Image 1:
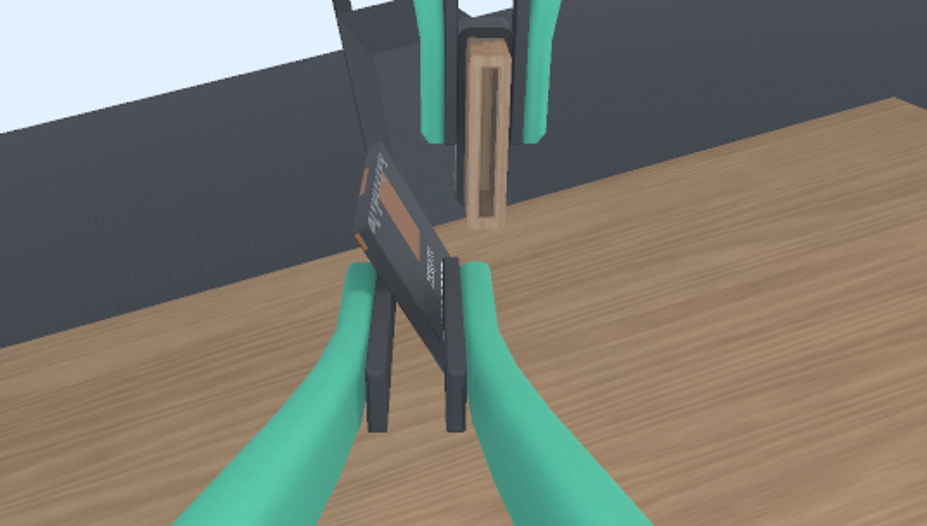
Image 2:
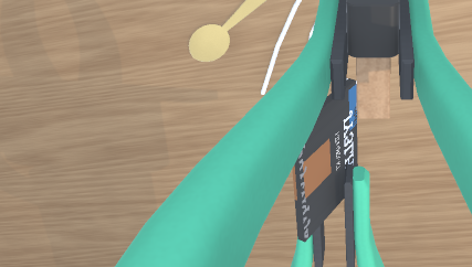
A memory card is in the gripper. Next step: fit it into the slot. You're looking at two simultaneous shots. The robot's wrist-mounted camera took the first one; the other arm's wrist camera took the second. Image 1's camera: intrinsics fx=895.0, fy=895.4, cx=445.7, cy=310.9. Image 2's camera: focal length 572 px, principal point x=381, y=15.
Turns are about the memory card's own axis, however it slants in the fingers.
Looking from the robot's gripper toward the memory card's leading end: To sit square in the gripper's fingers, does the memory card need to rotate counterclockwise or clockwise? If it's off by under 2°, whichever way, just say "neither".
Clockwise
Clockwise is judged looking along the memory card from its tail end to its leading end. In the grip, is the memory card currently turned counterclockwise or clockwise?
Counterclockwise
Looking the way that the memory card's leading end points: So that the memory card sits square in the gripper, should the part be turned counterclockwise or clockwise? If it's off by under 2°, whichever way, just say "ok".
Clockwise
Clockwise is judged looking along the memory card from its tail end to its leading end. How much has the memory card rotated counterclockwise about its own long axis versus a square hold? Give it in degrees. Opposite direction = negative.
29
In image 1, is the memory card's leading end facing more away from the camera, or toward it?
Away
